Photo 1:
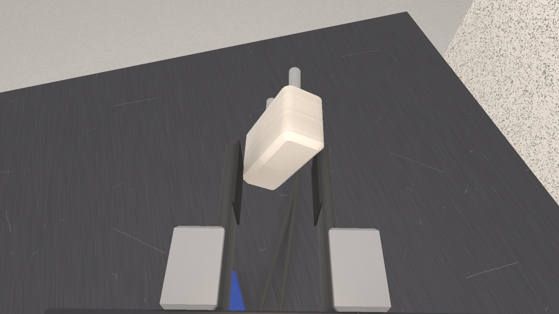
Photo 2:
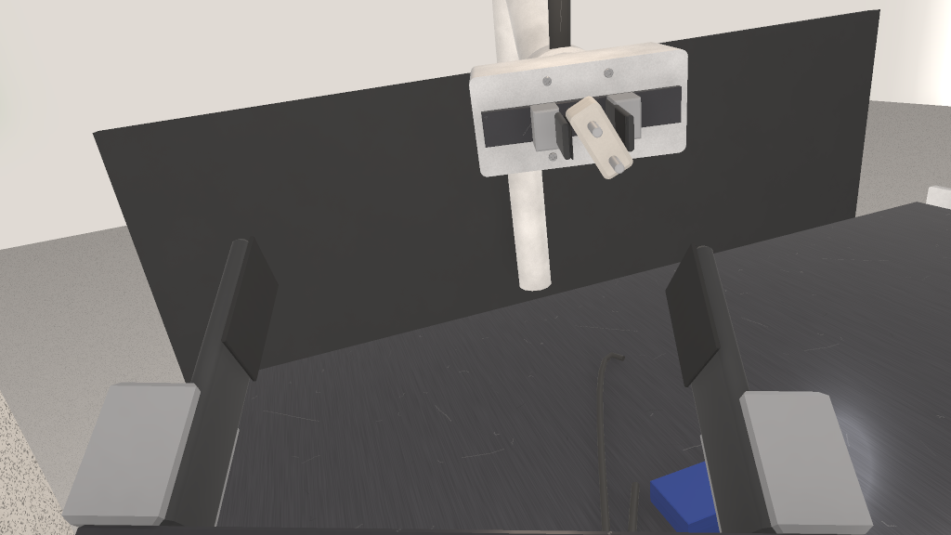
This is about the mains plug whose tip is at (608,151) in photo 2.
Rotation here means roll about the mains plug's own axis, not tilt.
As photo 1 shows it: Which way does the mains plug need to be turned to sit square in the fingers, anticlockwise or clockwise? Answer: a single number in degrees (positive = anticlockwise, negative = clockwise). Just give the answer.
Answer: 28
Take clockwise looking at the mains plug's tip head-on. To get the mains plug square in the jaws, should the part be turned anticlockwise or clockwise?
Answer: Clockwise
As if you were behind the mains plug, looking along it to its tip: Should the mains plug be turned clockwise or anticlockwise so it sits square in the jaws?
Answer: Anticlockwise
